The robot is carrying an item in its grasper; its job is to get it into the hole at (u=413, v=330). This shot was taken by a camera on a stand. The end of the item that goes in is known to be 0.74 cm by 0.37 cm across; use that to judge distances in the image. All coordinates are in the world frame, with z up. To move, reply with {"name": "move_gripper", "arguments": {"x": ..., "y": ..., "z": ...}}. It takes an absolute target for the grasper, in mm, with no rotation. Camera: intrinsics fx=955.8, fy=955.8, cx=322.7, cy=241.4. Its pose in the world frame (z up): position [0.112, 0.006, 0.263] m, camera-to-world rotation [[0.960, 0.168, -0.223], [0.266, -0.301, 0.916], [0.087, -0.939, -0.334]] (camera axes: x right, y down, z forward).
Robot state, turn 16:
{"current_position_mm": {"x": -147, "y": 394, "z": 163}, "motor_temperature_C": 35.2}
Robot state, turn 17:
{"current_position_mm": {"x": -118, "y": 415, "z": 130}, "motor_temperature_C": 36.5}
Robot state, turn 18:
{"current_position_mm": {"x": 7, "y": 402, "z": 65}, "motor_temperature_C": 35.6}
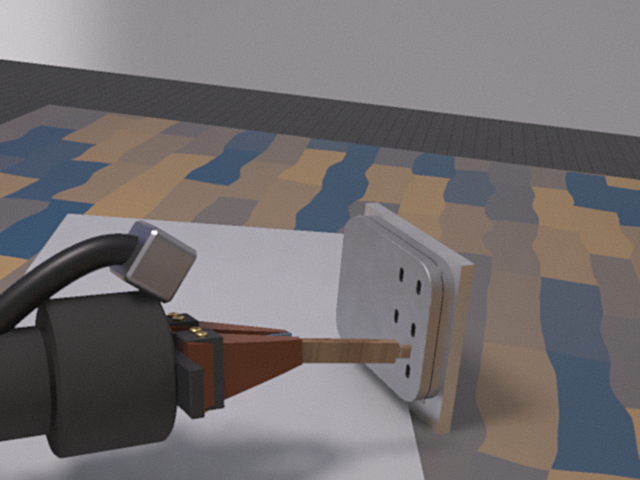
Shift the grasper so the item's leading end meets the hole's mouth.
{"name": "move_gripper", "arguments": {"x": 4, "y": 433, "z": 63}}
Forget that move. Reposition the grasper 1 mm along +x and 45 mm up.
{"name": "move_gripper", "arguments": {"x": 8, "y": 402, "z": 110}}
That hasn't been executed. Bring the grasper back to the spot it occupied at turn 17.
{"name": "move_gripper", "arguments": {"x": -118, "y": 415, "z": 130}}
